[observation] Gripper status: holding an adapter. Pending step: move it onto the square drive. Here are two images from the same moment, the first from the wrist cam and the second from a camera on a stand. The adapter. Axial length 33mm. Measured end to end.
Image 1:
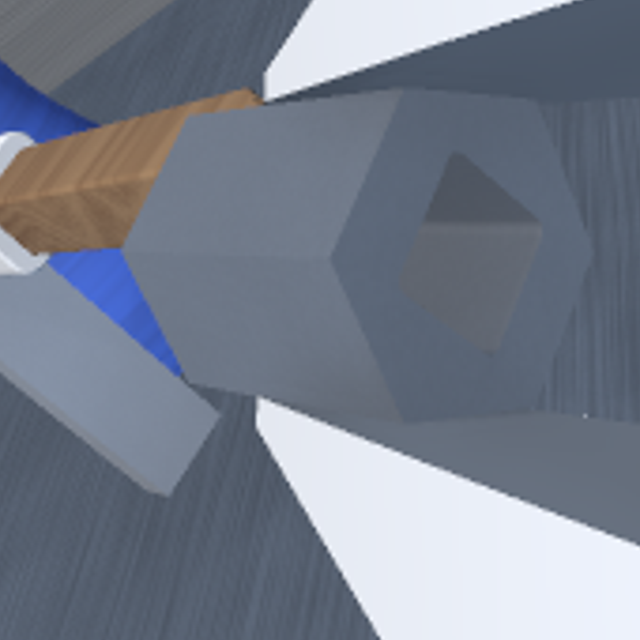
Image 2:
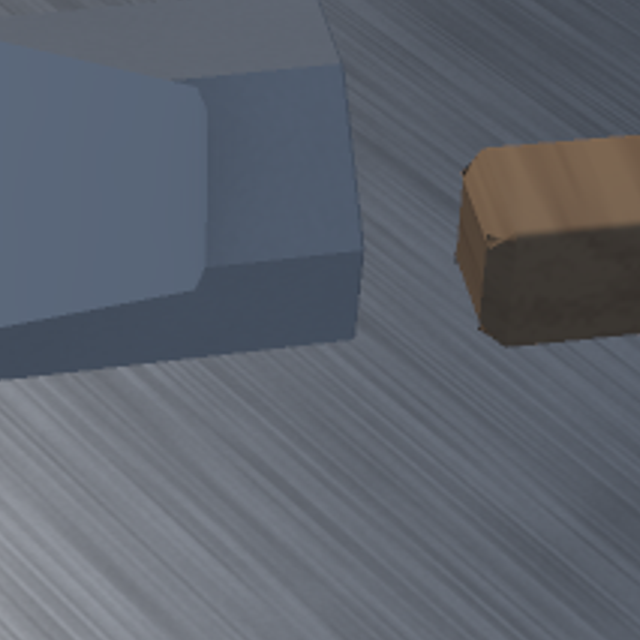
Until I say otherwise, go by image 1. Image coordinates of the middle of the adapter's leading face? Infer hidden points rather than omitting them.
(250, 248)

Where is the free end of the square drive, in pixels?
(265, 159)

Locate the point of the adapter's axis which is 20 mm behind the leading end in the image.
(375, 252)

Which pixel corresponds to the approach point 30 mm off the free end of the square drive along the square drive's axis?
(443, 129)

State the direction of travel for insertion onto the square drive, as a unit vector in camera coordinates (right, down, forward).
[-0.52, 0.03, 0.86]

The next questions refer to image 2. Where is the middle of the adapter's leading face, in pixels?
(335, 164)

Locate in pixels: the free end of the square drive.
(471, 250)

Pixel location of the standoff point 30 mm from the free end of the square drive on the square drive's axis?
(119, 283)

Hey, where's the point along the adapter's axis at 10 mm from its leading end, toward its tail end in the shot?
(222, 176)

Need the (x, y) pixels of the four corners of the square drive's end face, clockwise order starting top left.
(461, 164), (490, 240), (480, 336), (453, 258)

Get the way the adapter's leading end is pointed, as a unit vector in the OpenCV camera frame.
[0.98, -0.12, 0.16]

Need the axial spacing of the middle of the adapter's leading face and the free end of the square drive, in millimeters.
9

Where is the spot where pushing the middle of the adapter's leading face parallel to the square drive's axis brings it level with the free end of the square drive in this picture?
(436, 155)

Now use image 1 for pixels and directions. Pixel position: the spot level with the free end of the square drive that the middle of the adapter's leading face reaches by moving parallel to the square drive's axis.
(204, 251)

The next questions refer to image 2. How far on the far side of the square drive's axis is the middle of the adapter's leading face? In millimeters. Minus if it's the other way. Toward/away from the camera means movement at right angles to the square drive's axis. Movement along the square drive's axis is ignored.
10

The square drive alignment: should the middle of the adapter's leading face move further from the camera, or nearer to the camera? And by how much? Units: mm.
10 mm nearer

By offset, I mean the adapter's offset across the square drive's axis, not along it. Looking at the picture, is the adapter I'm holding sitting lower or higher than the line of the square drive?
higher

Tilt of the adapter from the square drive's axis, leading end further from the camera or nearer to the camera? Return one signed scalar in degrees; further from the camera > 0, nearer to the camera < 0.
-3

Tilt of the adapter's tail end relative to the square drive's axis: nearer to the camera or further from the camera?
Further

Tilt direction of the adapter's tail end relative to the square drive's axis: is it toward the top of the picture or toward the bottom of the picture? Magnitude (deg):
1 degree down

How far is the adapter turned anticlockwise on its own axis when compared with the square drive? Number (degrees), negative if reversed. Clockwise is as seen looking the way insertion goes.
10

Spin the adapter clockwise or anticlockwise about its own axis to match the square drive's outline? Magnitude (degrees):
10 degrees clockwise
